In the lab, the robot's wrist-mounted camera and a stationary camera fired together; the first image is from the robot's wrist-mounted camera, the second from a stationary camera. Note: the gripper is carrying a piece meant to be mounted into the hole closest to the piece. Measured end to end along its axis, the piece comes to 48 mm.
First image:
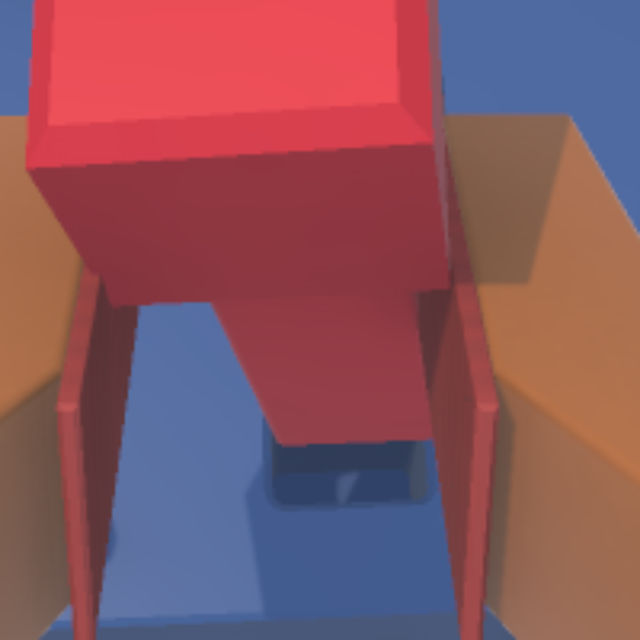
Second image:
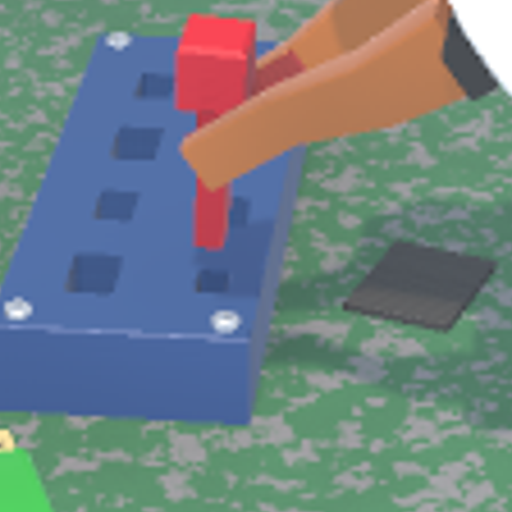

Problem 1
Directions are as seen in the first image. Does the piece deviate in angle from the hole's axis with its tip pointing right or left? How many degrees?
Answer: Right, 7 deg
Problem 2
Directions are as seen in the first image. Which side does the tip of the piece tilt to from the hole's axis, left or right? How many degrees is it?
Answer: Right, 7 deg
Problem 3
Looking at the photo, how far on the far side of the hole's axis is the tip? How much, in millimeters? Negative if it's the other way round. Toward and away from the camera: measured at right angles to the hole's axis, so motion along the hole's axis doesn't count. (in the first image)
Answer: 0.1
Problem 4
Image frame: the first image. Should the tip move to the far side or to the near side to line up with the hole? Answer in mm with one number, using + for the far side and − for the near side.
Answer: -0.1
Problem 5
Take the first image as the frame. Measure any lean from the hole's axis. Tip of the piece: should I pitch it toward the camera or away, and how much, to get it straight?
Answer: Toward, 4°
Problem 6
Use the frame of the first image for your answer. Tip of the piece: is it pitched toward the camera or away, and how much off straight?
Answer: Away, 4°
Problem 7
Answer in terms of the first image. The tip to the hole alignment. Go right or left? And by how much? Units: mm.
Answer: 0.0 mm
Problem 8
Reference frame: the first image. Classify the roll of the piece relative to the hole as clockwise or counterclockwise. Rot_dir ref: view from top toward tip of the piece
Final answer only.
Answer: Clockwise
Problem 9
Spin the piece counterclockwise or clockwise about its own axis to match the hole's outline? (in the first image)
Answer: Counterclockwise
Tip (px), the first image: (355, 394)
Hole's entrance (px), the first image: (348, 453)
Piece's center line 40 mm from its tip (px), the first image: (255, 69)
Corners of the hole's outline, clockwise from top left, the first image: (269, 412), (421, 405), (429, 496), (273, 503)
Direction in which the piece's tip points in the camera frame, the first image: [0.15, 0.38, 0.91]
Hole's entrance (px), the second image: (212, 280)
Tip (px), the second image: (211, 234)
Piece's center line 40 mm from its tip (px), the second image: (216, 66)
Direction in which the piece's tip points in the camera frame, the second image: [-0.05, 0.79, 0.61]
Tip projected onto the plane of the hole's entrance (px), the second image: (211, 280)
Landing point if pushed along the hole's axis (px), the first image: (349, 452)
